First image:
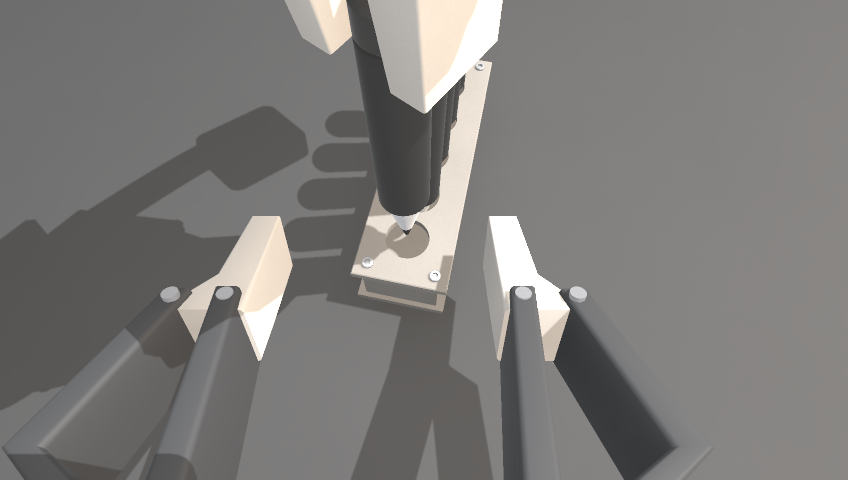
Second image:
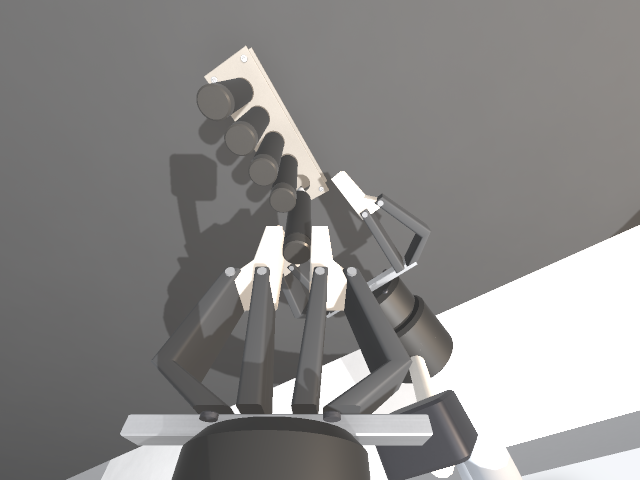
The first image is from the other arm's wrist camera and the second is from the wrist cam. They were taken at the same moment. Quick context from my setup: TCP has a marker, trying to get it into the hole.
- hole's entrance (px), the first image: (407, 238)
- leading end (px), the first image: (406, 232)
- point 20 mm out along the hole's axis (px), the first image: (406, 213)
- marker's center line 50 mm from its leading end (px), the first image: (401, 153)
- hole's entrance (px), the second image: (300, 183)
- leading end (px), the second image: (300, 186)
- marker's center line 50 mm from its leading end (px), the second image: (299, 212)
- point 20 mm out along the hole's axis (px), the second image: (300, 192)
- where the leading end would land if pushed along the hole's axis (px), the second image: (301, 184)
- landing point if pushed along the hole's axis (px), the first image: (407, 239)
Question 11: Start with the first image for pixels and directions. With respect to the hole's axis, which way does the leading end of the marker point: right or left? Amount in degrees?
right, 1°
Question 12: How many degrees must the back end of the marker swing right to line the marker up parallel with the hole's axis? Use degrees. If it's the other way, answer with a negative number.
+1
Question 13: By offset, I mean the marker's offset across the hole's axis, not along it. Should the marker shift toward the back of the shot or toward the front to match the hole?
Toward the back
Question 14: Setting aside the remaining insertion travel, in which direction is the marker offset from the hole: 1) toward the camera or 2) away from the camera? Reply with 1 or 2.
1
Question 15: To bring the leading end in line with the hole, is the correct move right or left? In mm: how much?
right, 0.2 mm
